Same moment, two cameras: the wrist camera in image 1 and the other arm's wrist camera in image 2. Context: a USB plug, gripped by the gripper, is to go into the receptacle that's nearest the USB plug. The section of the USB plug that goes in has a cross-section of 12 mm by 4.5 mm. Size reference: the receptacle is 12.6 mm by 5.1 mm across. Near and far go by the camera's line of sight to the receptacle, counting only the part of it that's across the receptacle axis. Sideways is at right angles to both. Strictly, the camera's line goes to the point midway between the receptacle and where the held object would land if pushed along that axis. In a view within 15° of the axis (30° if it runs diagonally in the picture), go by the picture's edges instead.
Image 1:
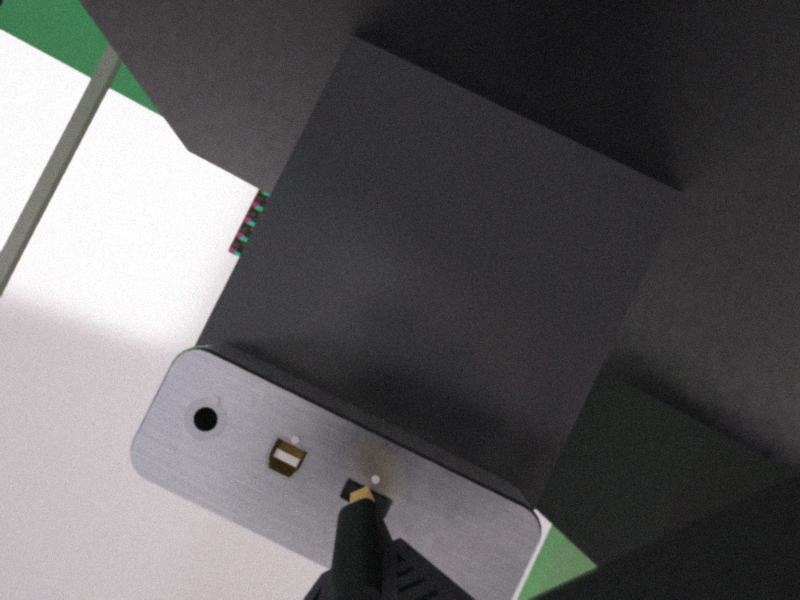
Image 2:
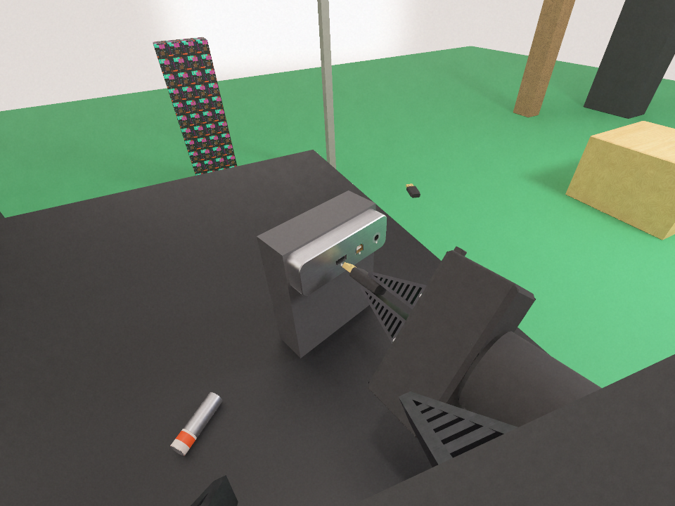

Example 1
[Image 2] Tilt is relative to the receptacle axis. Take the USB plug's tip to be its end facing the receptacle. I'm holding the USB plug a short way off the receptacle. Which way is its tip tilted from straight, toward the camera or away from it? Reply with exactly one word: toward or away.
away

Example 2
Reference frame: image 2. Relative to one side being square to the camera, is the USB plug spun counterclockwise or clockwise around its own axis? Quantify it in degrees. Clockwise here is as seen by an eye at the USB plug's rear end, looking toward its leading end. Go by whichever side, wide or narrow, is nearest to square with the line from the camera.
Hard to tell from this view: somewhere between 3 degrees clockwise and 27 degrees counterclockwise. I'd look again from closer, or from another side.

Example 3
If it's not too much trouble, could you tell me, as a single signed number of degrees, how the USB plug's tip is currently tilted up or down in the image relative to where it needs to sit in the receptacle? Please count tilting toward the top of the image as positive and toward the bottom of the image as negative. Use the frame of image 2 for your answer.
+2°

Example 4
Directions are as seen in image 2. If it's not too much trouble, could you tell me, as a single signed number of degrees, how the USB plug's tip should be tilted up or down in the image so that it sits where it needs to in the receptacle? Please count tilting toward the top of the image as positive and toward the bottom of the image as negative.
-2°

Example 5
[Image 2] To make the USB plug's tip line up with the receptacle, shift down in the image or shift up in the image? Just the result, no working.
Up

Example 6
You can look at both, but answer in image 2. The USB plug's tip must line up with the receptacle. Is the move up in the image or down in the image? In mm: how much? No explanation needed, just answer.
Up, 1.1 mm

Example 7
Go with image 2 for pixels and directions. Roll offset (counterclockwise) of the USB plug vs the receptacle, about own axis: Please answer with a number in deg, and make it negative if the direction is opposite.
-41

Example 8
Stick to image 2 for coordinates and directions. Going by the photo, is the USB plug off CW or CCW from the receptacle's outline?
It's off 41° CW.

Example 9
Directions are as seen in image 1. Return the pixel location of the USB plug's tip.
[369, 512]

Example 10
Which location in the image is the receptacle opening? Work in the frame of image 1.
[366, 498]

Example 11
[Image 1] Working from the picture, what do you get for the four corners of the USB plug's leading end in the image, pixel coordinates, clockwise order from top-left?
[350, 493], [367, 485], [388, 531], [370, 539]

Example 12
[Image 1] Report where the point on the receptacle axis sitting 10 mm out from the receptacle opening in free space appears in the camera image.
[363, 514]

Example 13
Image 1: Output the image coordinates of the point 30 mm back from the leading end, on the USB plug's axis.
[370, 593]

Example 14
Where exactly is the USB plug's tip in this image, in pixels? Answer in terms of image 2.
[347, 265]

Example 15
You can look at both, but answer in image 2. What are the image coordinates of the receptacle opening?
[341, 260]

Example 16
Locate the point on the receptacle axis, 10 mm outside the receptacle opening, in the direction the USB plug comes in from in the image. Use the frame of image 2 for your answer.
[349, 265]

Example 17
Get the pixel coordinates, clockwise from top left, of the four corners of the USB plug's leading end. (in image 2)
[344, 262], [352, 264], [350, 269], [341, 266]

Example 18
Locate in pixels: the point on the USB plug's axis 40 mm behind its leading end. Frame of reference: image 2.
[380, 290]

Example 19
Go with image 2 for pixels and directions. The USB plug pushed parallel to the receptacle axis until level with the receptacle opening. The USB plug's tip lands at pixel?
[340, 261]

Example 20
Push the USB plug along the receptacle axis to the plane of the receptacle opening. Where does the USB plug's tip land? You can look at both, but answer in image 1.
[370, 498]
